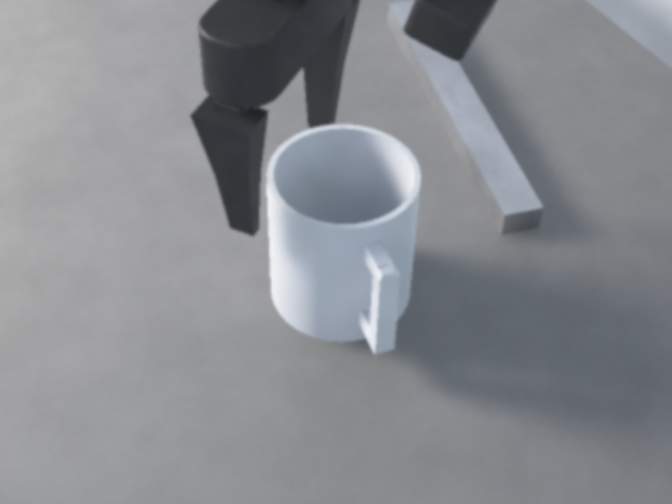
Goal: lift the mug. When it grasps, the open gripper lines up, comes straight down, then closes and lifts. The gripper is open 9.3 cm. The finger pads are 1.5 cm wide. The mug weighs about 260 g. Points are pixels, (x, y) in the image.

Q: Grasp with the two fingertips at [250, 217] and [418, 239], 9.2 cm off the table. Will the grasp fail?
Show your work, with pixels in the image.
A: Way in: clear.
The fingers overlap it by 0.4 cm from their tips.
They meet a corner or a slope.
That's too steep for friction to hold.
Answer: Yes
